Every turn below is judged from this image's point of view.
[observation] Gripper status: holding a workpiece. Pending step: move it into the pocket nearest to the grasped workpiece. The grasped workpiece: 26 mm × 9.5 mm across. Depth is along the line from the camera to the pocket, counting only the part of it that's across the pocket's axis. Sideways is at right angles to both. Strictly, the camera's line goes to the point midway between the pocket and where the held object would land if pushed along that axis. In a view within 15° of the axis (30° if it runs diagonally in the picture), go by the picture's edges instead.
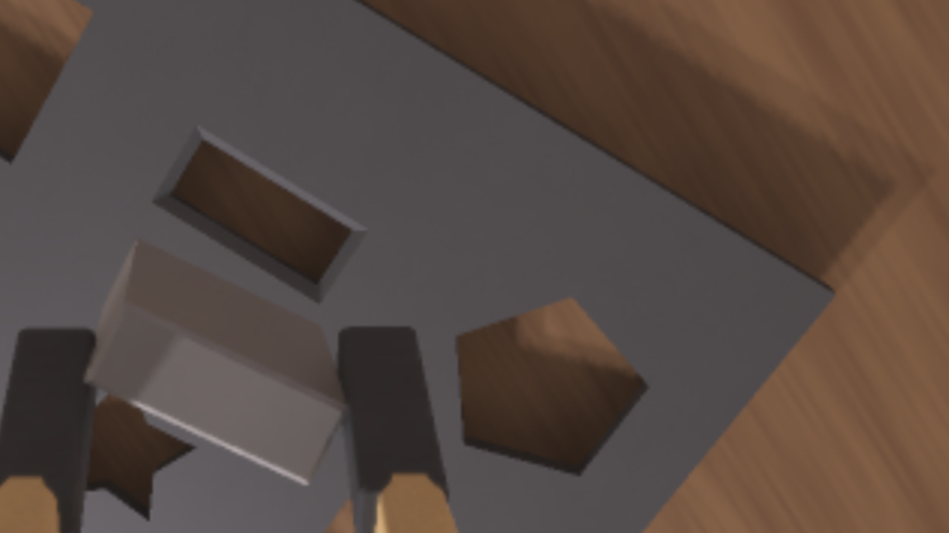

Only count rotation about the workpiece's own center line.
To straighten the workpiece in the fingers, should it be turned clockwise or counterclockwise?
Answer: counterclockwise
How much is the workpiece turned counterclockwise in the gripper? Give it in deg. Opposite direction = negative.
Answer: -26
